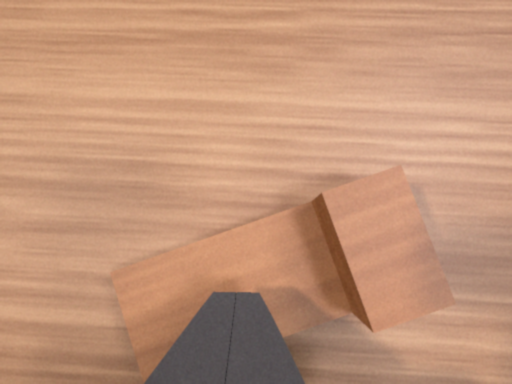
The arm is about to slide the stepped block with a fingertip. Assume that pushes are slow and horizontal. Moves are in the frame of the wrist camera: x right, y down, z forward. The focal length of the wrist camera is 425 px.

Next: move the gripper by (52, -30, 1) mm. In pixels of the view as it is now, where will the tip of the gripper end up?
(404, 205)

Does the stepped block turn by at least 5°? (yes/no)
no

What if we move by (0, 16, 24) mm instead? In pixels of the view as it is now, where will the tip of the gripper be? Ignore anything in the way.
(239, 329)

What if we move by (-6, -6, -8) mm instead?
(216, 289)

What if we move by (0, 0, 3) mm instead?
(237, 299)

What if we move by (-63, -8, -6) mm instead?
(24, 280)

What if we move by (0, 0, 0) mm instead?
(238, 302)
